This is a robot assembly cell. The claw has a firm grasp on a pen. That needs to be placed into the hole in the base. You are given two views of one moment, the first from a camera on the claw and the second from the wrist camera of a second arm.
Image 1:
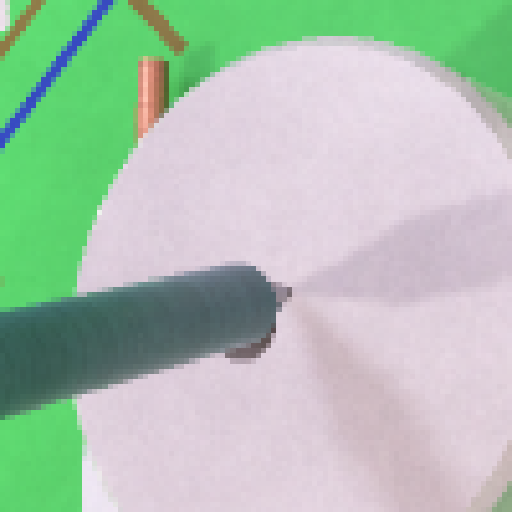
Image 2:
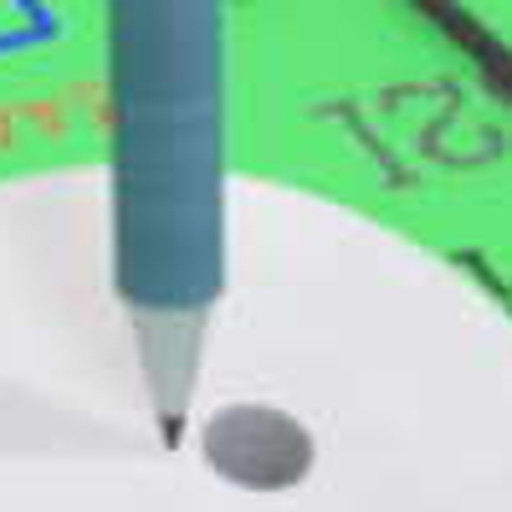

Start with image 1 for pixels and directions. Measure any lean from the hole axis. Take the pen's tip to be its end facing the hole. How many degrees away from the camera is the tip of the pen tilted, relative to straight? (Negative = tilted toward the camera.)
17°

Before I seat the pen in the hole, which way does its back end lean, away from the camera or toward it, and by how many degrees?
Toward the camera, by 17 degrees.

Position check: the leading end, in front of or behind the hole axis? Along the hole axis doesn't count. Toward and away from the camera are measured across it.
in front

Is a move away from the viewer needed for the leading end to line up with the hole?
yes

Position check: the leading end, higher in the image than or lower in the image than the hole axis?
higher

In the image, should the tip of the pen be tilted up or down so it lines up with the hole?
down

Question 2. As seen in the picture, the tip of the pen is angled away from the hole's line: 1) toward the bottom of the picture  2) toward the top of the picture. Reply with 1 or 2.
2
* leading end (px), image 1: [288, 291]
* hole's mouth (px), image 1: [244, 322]
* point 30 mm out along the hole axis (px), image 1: [93, 278]
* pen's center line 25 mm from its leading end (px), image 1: [207, 312]
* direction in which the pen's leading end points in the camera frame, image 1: [0.55, 0.00, 0.83]
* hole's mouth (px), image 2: [256, 446]
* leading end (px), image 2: [172, 449]
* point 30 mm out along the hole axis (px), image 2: [308, 200]
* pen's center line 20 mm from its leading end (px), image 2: [168, 241]
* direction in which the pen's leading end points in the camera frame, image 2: [0.06, 0.95, 0.30]
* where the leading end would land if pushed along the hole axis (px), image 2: [172, 451]
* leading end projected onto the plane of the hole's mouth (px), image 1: [289, 291]
